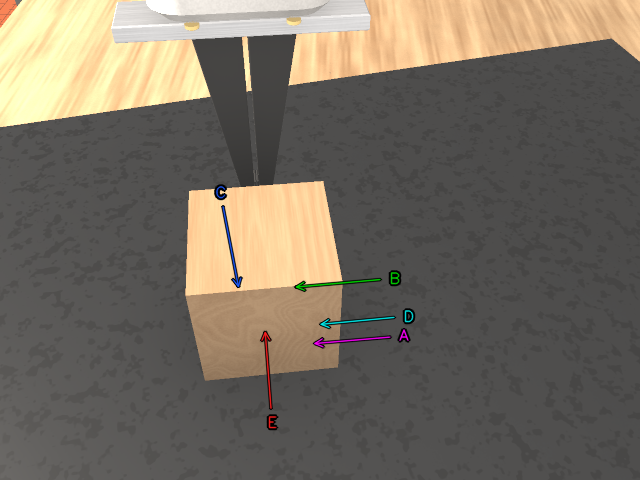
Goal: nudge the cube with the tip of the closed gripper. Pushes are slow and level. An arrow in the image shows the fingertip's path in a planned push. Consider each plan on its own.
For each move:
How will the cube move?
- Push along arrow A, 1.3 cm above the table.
It slides, and turns clockwise by about 20° (seen from above).
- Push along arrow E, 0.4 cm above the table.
It slides along with almost no turn.
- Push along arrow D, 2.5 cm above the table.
It slides, and turns clockwise by about 15° (seen from above).
